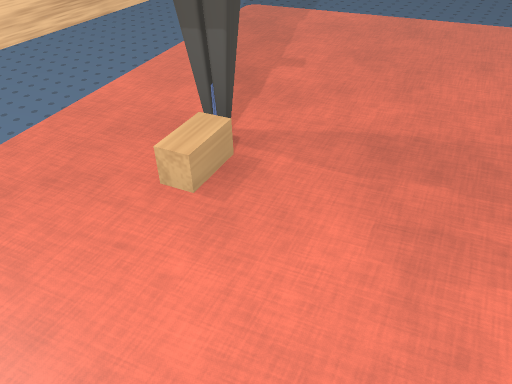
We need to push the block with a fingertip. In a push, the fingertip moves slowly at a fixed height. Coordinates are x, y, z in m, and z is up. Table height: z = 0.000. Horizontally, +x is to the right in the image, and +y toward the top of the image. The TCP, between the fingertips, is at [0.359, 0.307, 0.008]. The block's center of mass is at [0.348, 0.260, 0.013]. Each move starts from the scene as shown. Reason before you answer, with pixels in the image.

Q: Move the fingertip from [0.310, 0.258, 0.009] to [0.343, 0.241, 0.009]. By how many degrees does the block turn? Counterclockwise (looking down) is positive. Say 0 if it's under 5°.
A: Center of mass: [196, 150]
Path: [138, 159] to [186, 172]
Looking along the push, its line passes 0.019 m right of the center of mass.
Pushing on the right turns it counterclockwise.
Answer: 46

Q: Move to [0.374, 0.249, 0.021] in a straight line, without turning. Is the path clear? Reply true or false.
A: Path of the gripper's tip: [219, 122] to [236, 148]
Height above the table: 0.008 m to 0.021 m
After 0.016 m, a finger hits the block at [206, 113].
Answer: false

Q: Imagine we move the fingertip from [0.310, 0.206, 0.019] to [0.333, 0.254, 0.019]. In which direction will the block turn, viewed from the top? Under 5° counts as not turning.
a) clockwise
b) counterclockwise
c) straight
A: Center of mass: [196, 150]
Path: [114, 194] to [171, 148]
Looking along the push, its line passes 0.010 m left of the center of mass.
Pushing on the left turns it clockwise.
Answer: a

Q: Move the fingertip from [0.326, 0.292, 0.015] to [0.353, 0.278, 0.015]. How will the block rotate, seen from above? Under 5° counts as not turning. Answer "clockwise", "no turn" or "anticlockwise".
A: Center of mass: [196, 150]
Path: [169, 125] to [207, 133]
Looking along the push, its line passes 0.019 m left of the center of mass.
Pushing on the left turns it clockwise.
Answer: clockwise

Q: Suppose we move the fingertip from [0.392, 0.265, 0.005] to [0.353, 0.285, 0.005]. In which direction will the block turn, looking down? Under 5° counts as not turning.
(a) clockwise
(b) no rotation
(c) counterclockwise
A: Center of mass: [196, 150]
Path: [265, 155] to [209, 142]
Looking along the push, its line passes 0.025 m right of the center of mass.
Pushing on the right turns it counterclockwise.
Answer: c
